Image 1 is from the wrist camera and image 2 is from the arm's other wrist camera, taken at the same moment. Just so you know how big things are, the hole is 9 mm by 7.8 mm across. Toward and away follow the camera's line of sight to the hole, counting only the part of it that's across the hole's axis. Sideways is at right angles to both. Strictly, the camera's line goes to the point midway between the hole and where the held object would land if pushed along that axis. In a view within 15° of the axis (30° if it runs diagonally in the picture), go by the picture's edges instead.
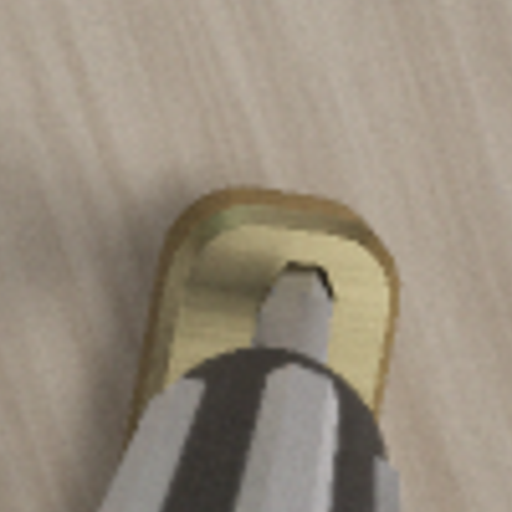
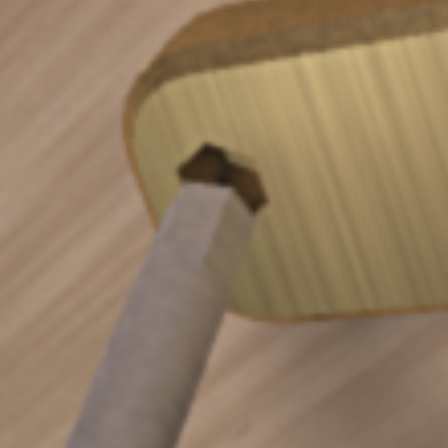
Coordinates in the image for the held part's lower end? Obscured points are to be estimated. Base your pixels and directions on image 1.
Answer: (298, 302)
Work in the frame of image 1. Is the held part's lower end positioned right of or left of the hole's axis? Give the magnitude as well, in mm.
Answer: left, 0.6 mm
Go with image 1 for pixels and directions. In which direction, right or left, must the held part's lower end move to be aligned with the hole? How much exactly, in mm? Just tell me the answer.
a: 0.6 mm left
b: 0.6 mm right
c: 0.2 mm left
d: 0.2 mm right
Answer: b
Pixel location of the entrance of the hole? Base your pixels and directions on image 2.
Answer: (222, 185)
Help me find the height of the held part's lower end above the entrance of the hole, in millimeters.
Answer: 3.0 mm
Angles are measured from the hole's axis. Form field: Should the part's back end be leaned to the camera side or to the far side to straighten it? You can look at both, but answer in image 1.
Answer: The back end should be leaned 10° to the far side.
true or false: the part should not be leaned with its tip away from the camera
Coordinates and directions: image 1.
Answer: true
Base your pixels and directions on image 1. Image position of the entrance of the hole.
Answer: (300, 295)
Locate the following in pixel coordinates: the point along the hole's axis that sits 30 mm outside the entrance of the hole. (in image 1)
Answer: (354, 390)
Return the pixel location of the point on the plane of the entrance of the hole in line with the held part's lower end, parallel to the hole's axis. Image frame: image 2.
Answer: (224, 193)
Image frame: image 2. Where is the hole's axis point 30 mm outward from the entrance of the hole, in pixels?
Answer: (89, 371)
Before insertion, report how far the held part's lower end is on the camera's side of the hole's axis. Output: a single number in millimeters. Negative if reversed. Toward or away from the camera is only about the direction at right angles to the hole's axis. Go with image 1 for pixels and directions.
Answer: 0.6
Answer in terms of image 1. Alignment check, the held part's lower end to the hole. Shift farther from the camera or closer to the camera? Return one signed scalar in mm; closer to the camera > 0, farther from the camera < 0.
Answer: -0.6
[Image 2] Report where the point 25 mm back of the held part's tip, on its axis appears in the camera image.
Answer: (129, 424)
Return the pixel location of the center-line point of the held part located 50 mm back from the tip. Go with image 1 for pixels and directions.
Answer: (265, 460)
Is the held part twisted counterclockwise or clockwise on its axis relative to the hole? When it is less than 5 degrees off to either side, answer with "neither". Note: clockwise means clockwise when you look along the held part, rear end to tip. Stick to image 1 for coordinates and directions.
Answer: counterclockwise
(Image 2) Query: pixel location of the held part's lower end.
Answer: (213, 209)
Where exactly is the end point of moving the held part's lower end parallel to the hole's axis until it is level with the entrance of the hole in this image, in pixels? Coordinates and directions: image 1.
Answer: (294, 294)
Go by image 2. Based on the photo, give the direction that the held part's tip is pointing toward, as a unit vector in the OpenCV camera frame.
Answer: [0.36, -0.66, 0.66]
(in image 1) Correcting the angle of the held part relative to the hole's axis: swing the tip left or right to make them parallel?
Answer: left
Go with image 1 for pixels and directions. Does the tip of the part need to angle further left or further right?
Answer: Further left
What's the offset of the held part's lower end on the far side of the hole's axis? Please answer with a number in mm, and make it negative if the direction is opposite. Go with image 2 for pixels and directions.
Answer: 0.6
